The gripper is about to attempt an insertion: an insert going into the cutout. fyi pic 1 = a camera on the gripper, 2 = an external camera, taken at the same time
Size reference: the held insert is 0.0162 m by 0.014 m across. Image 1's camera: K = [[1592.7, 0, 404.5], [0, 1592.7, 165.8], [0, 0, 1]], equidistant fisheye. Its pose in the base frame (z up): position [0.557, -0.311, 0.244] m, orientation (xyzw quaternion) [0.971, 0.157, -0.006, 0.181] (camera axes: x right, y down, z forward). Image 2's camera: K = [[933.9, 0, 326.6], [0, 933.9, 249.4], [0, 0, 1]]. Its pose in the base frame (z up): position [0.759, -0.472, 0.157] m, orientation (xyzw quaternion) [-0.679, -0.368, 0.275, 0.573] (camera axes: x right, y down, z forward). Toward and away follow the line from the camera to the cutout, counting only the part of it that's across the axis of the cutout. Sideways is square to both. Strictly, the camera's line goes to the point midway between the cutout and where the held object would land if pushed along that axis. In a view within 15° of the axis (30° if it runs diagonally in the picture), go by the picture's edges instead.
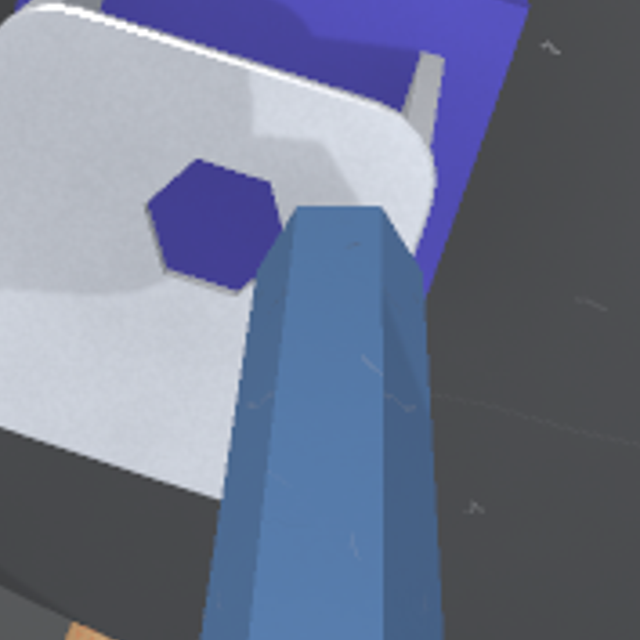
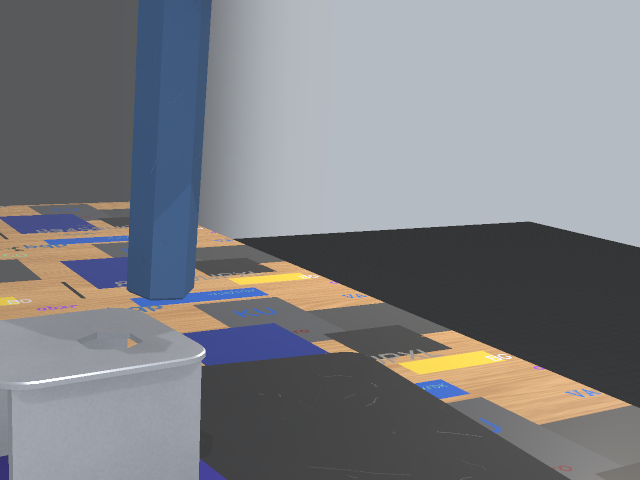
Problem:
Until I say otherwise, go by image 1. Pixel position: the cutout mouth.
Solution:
(216, 229)
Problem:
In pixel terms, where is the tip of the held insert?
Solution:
(339, 269)
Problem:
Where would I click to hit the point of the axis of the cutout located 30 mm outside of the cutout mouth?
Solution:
(157, 356)
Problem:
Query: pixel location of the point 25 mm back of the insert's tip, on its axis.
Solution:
(333, 399)
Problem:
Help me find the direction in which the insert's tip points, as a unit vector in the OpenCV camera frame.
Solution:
[-0.01, -0.38, 0.92]
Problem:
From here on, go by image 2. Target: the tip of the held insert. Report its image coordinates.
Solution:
(160, 291)
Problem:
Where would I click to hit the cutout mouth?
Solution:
(109, 340)
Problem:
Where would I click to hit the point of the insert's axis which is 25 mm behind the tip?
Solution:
(165, 188)
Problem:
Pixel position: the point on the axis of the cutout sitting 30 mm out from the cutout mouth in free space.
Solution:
(110, 221)
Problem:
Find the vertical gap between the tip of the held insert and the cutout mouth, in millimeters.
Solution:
15 mm
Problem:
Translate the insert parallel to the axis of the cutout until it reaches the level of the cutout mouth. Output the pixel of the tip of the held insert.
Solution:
(159, 351)
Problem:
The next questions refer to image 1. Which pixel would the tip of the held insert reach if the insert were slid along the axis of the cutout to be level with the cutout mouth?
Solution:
(354, 211)
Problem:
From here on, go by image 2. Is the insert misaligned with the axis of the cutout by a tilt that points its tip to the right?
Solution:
No
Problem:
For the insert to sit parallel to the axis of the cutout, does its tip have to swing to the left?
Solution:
No
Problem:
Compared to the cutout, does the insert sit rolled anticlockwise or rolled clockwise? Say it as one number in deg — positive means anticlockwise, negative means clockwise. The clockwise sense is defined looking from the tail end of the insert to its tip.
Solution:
+17
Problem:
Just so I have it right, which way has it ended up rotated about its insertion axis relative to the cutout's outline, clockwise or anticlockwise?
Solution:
Anticlockwise
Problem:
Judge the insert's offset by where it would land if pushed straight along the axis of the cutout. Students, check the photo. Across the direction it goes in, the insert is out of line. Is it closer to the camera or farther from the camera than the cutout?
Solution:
Closer
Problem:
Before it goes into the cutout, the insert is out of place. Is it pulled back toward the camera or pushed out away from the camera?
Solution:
Pulled back
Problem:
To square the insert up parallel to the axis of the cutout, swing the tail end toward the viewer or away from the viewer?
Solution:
Away
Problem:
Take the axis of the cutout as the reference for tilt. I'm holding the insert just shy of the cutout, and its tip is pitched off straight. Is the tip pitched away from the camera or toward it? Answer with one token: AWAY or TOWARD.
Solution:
AWAY
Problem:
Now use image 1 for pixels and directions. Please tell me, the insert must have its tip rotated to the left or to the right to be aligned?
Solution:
To the right.
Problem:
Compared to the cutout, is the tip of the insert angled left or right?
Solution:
Left.
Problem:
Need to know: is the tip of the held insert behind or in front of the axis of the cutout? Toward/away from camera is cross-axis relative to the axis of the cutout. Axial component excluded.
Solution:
In front
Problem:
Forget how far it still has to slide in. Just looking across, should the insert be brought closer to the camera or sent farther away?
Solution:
farther away
